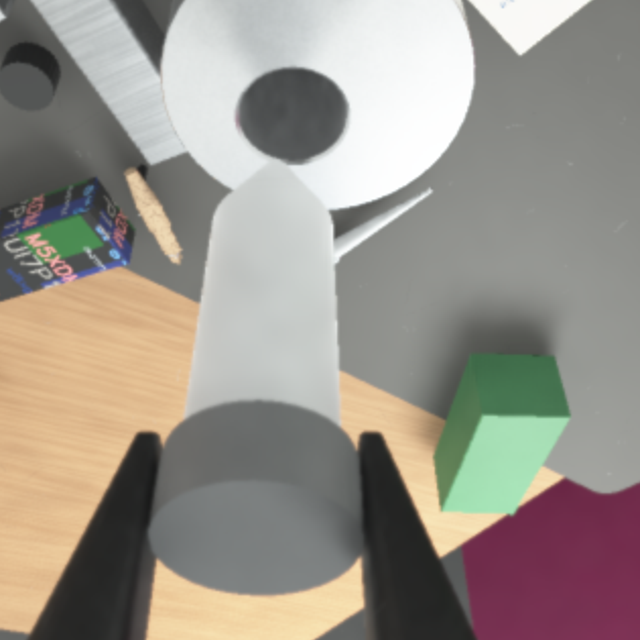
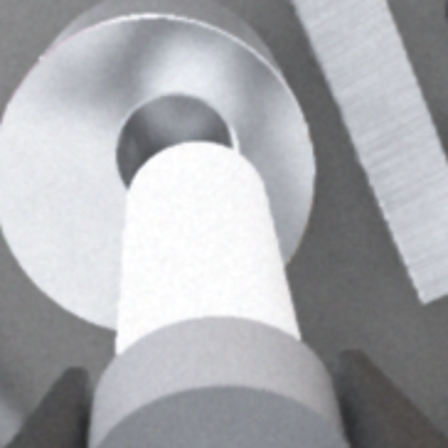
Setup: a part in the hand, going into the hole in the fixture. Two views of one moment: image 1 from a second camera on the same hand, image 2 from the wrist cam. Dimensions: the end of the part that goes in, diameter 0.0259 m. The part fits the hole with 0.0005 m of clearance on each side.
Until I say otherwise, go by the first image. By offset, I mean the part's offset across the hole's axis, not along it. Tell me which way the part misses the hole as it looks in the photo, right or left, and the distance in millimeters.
Left, 4 millimeters
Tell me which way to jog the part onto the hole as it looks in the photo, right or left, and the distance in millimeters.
Right, 4 millimeters
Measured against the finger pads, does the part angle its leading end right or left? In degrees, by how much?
right, 0.8°
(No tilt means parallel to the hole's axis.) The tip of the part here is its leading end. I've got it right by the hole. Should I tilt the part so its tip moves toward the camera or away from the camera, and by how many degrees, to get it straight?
Tip toward the camera, 6.7°
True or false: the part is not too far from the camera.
False
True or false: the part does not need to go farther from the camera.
True
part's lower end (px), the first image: (275, 172)
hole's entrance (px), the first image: (292, 118)
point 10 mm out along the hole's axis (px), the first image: (292, 144)
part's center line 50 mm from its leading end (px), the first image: (268, 316)
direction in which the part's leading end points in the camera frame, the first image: [0.01, -0.69, 0.72]
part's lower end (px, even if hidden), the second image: (192, 161)
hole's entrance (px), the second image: (174, 157)
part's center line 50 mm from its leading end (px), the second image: (202, 283)
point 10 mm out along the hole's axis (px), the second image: (174, 170)
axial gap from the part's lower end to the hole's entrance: 16 mm
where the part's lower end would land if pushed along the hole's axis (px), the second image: (191, 141)
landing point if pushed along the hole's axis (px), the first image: (276, 129)
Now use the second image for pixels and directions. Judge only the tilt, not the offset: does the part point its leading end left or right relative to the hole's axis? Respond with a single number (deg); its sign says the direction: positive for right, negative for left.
-1.5
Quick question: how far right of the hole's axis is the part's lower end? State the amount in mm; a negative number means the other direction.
4
